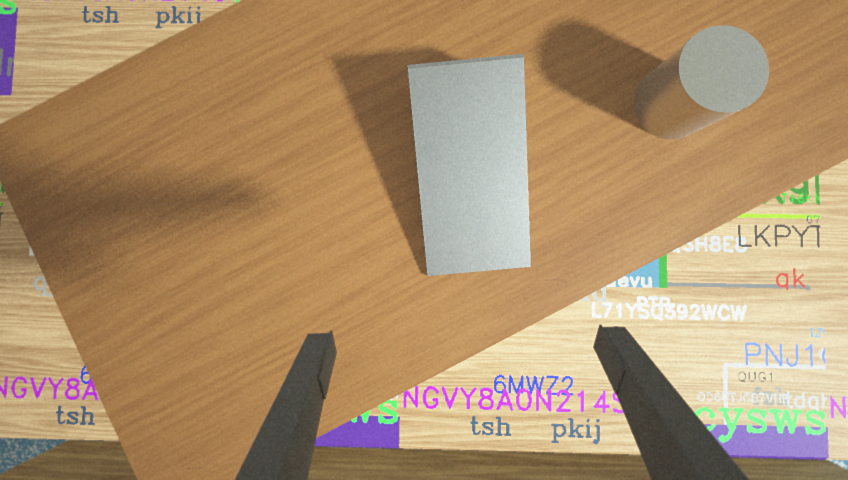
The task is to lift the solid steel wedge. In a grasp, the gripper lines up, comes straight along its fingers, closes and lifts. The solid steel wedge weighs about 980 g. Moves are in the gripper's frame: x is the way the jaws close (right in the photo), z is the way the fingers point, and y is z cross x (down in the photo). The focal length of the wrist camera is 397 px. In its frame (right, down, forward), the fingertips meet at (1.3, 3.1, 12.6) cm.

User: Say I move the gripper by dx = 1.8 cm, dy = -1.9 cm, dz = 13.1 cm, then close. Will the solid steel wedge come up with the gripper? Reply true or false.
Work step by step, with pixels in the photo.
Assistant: Open fingertips: (403, 146) and (549, 142)
Their height above the table: 1.0 cm
Way in: clear.
The fingers overlap it by 1.6 cm from their tips.
Width at the pads: 6.0 cm
Once gripped, the pads press on it head-on.
Weight: about 980 g
Center of mass: (468, 147)
The pads can hold that.
Answer: true

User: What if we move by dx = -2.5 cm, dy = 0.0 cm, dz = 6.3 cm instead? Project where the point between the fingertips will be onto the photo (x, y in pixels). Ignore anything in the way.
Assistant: (397, 237)

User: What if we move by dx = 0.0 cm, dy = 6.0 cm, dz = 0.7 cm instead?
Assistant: (459, 430)

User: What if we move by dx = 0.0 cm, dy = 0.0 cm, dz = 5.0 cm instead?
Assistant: (454, 252)
